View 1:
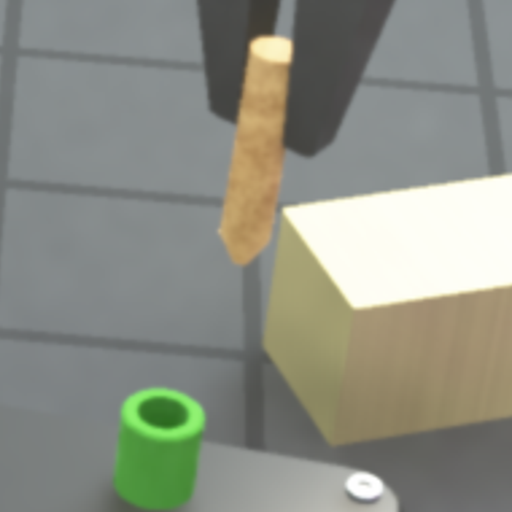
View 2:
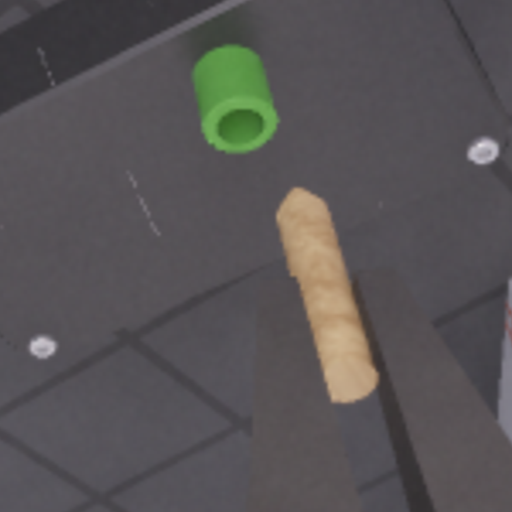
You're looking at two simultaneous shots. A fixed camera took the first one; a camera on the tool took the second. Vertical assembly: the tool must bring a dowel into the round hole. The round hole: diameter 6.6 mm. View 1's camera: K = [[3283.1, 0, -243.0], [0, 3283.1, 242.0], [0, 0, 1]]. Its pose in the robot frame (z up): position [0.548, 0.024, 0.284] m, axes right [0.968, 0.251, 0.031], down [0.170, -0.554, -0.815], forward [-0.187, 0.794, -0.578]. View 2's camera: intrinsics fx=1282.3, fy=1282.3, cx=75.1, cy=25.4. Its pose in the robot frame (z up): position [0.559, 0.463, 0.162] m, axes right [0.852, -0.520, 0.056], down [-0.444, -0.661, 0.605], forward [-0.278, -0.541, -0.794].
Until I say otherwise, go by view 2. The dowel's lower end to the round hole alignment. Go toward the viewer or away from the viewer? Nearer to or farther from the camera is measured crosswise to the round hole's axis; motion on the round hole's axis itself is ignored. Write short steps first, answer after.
View 2: tip at [297, 194], round hole at [240, 126]
View 1: tip at [240, 260], round hole at [163, 412]
Let g be the gap along the axis, d the offset away from view 2's camera, and s the offset to the right in view 2
s ≈ 4.8 mm
In view 2 it looks 9.4 mm out along the axis: 0.68 g + 0.73 d - 0.01 s = 9.4
In view 1 it looks 19.5 mm out along the axis: 0.79 g - 0.57 d - 0.21 s = 19.5
Solving: g = 21.1 mm, d = -6.7 mm
Answer: away

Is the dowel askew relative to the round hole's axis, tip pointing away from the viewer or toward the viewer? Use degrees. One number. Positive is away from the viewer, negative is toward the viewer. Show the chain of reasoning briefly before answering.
If it were straight, the dowel would be seen about 46° from end-on
It's seen about 42° from end-on
Its rear end leans 46 - 42 = 4° toward the viewer, so its tip points away from the viewer
Answer: +4

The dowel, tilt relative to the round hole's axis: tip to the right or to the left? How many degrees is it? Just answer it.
0 degrees
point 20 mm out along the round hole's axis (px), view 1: [180, 282]
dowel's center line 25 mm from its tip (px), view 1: [271, 78]
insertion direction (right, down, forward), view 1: [-0.03, 0.82, 0.58]
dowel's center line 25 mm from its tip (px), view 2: [339, 352]
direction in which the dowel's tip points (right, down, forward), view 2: [-0.03, -0.54, 0.84]
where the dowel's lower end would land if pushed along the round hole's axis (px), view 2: [266, 82]
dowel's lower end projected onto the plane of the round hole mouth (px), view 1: [221, 397]
